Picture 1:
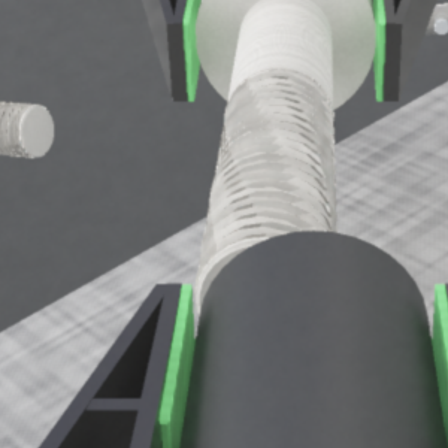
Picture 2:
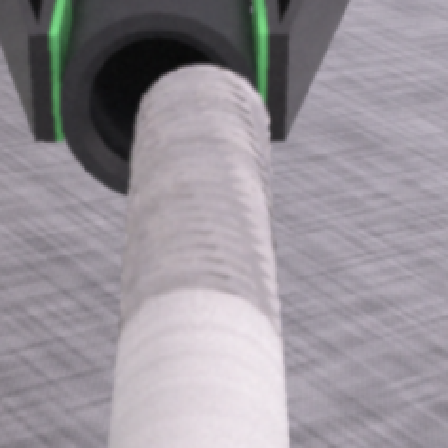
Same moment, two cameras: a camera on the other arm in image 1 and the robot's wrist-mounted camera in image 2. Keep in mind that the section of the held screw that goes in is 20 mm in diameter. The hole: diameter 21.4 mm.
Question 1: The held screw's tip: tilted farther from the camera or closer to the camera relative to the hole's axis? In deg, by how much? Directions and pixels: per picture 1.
0°
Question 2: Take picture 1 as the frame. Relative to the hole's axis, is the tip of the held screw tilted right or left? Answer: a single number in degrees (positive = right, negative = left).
0
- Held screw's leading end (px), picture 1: [265, 303]
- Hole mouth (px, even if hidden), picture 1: [313, 331]
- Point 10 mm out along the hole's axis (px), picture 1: [313, 292]
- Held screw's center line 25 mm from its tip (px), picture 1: [272, 218]
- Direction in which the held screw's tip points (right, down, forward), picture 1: [-0.01, 0.52, -0.85]
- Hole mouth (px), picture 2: [158, 110]
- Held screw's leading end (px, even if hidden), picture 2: [201, 126]
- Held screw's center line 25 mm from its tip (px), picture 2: [200, 206]
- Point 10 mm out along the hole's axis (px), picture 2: [157, 139]
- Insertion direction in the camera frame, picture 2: [0.01, -0.61, 0.79]
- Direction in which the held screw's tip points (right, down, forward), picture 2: [0.02, -0.61, 0.79]
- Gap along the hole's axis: 6.4 mm
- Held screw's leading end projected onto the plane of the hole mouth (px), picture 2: [201, 107]
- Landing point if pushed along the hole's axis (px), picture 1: [264, 328]
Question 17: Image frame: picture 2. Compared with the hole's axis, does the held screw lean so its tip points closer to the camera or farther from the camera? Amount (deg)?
0°
